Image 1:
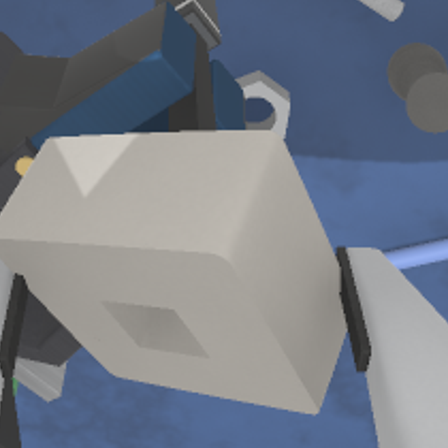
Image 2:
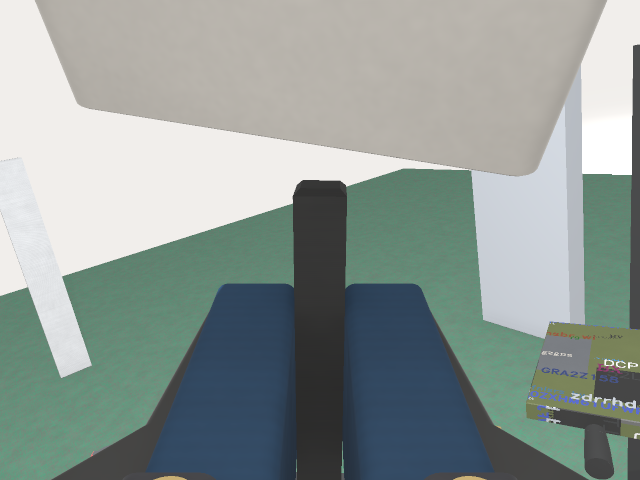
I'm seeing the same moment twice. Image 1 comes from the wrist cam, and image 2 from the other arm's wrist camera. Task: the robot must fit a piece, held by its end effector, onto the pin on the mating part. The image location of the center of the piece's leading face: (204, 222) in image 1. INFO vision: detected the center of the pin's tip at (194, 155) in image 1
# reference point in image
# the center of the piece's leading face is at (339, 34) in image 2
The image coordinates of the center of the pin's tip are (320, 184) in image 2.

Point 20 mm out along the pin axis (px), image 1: (198, 231)
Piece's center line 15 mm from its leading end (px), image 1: (166, 305)
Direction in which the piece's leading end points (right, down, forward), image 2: [0.00, 0.68, 0.74]
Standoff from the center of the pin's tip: 16.1 mm
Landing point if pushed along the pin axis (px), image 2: (337, 184)
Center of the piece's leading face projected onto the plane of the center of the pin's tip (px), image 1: (201, 163)

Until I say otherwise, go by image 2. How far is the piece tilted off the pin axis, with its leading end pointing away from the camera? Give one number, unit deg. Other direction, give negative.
29.0

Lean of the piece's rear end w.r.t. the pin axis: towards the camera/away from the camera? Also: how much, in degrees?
Towards, 29.0°

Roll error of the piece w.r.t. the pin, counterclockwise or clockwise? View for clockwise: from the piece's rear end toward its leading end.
Clockwise

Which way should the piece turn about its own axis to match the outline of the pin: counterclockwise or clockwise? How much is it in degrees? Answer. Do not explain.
Counterclockwise, 12.8°

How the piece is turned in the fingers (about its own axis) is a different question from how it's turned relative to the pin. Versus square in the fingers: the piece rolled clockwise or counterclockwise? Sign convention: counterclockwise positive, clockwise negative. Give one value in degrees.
25.6
